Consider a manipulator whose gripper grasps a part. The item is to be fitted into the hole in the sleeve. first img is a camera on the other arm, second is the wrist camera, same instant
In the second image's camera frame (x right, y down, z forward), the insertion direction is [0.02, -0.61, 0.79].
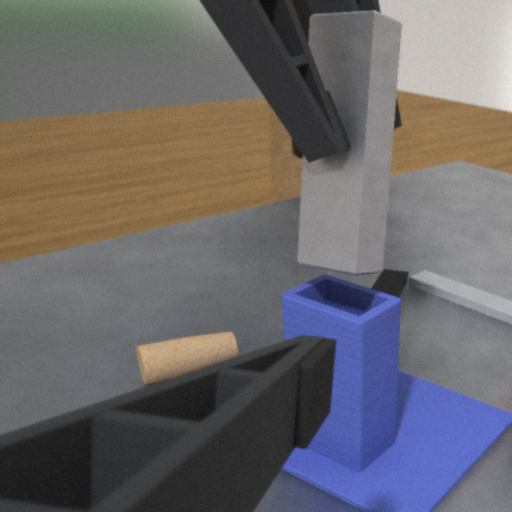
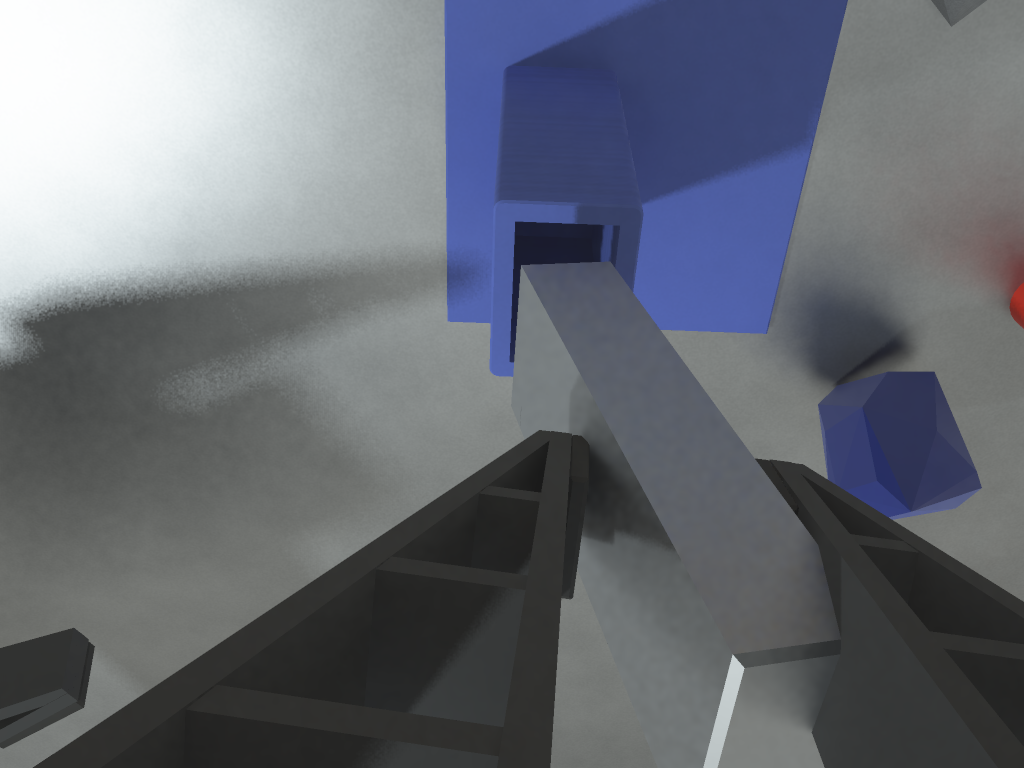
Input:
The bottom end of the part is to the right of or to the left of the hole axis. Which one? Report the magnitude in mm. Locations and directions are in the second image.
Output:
left, 1 mm
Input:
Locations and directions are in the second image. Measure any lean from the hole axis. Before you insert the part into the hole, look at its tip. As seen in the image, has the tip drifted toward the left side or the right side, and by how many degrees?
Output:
The left side, 14 degrees
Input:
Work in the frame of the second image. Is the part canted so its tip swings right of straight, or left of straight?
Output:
Left
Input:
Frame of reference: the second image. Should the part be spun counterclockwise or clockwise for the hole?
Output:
Counterclockwise
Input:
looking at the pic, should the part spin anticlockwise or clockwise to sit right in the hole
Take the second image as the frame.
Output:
anticlockwise
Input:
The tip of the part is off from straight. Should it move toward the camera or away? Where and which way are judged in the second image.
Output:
toward
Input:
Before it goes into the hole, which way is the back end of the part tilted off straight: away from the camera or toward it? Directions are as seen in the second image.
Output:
The back end is tilted 5° toward the camera.
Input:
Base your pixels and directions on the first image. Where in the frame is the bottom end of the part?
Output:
(339, 268)
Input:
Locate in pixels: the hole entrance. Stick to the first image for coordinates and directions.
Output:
(341, 296)
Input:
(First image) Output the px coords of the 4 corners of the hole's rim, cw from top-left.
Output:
(294, 293), (325, 278), (388, 299), (359, 316)
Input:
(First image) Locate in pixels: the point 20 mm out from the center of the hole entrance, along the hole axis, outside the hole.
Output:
(341, 244)
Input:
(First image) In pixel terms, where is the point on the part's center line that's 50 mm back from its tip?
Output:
(349, 121)
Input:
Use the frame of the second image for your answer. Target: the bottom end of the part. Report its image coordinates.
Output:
(557, 333)
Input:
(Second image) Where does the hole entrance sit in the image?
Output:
(561, 297)
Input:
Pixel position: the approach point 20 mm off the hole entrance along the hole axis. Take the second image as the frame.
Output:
(564, 365)
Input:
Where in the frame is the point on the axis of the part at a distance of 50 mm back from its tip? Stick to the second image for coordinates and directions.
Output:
(662, 527)
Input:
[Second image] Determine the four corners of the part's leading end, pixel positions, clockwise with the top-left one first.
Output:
(524, 267), (602, 264), (587, 393), (515, 398)
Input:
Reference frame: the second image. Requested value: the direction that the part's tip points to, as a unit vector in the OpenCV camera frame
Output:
[-0.22, -0.52, 0.82]
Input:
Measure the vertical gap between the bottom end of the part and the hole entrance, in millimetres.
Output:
11 mm
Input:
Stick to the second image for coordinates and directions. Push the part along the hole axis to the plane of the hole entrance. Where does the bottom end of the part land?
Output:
(556, 297)
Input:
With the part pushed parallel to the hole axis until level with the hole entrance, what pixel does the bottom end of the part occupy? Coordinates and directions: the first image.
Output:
(339, 297)
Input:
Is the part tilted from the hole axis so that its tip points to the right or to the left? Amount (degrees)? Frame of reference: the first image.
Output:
left, 4 degrees
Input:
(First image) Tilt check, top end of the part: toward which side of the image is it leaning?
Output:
Right
